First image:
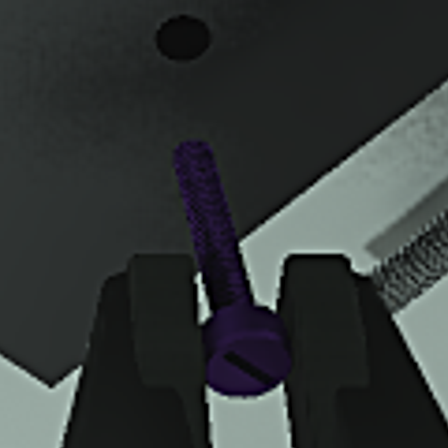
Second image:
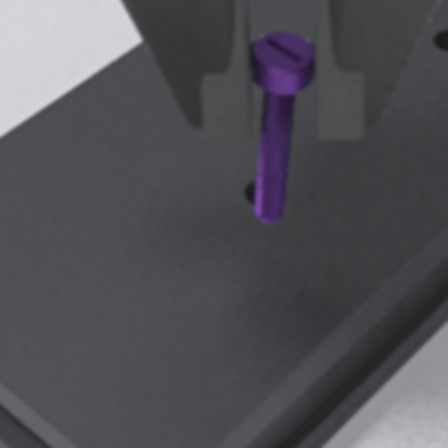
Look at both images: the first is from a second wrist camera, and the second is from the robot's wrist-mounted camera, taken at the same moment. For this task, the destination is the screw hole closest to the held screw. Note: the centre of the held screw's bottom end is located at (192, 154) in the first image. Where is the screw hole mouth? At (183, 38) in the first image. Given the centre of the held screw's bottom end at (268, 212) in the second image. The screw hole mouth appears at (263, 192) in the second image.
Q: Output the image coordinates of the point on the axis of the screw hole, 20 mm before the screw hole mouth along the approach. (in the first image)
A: (202, 173)
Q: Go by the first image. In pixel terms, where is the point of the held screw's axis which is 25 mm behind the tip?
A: (244, 350)
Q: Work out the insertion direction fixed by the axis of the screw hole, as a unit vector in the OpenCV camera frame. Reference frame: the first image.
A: [0.00, -0.49, 0.87]
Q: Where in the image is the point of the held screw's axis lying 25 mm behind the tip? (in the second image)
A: (282, 62)
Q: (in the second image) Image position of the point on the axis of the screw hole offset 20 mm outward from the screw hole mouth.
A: (259, 80)
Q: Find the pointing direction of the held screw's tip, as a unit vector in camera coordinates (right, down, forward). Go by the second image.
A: [-0.08, 0.71, 0.70]
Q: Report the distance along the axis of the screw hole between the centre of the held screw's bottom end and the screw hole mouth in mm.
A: 5.9 mm
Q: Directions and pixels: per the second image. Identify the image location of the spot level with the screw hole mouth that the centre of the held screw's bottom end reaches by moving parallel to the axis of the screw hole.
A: (269, 243)
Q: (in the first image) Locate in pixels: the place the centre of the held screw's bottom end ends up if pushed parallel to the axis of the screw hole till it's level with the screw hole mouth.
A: (187, 116)
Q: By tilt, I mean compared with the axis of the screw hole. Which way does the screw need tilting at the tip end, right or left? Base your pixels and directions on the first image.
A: Right
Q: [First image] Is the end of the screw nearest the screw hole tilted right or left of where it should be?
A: left
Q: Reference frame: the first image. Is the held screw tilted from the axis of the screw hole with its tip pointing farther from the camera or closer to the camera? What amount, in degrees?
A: Closer, 1°
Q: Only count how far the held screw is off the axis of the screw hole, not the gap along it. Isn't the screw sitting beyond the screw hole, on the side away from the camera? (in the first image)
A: Yes
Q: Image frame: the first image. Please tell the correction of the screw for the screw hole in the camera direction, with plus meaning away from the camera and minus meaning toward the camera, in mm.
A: -9.3 mm
